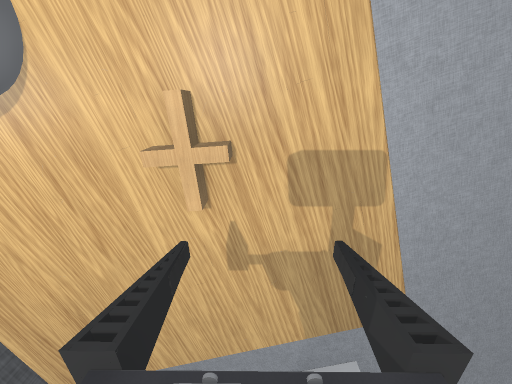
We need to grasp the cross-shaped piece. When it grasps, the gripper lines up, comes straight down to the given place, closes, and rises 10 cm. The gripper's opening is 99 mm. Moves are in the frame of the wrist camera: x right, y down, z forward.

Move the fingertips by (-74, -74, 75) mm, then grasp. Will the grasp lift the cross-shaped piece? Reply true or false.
true

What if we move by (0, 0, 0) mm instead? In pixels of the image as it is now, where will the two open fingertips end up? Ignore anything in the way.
(189, 249) and (333, 248)

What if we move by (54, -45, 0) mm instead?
(267, 183) and (413, 182)

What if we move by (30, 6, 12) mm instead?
(234, 252) and (368, 251)

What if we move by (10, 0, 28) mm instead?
(211, 240) and (333, 239)
